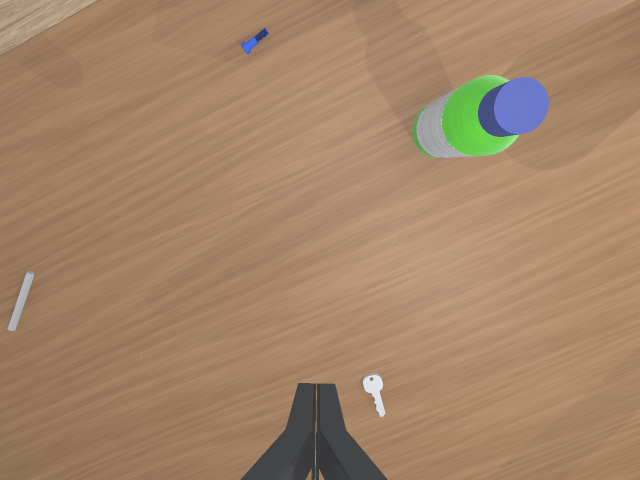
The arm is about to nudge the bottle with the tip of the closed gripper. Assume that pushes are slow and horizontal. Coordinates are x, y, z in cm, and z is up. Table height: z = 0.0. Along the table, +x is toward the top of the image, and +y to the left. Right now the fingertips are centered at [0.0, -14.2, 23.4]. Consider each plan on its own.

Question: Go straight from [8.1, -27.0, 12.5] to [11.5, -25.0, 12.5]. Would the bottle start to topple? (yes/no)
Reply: yes

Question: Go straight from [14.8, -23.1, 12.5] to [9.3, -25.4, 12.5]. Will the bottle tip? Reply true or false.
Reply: true
